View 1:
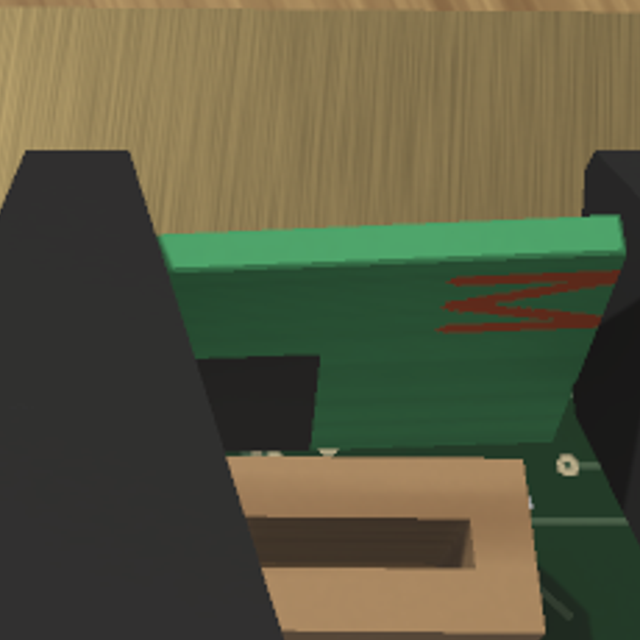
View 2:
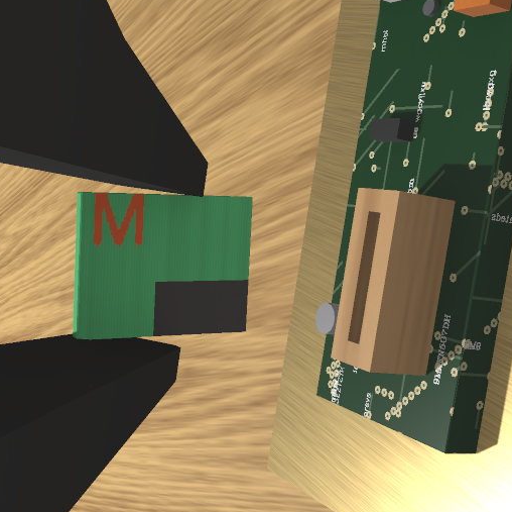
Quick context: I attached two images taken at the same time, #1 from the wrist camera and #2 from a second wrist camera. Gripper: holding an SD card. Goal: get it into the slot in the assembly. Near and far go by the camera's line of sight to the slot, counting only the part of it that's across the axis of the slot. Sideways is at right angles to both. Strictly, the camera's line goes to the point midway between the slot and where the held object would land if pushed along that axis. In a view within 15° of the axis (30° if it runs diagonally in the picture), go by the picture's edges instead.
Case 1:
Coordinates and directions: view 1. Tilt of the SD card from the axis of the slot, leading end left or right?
Right
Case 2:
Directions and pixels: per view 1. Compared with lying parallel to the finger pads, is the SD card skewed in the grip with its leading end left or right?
Right
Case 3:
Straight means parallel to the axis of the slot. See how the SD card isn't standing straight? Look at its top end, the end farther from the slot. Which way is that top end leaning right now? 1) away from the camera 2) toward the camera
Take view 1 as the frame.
2
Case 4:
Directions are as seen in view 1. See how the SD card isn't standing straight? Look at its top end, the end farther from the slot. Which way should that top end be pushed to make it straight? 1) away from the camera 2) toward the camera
1
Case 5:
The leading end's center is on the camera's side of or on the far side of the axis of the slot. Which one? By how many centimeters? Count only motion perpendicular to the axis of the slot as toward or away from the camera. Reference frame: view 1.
0.0 cm
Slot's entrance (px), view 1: (294, 542)
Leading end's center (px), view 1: (351, 432)
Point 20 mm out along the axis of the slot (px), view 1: (338, 460)
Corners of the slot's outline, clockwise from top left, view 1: (115, 515), (469, 518), (475, 569), (117, 565)
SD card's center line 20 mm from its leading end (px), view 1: (368, 323)
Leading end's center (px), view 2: (246, 264)
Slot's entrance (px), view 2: (363, 277)
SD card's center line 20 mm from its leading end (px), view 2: (144, 265)
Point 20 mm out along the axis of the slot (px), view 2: (277, 266)
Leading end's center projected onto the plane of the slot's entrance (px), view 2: (364, 278)
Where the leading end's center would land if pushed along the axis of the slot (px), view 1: (291, 545)
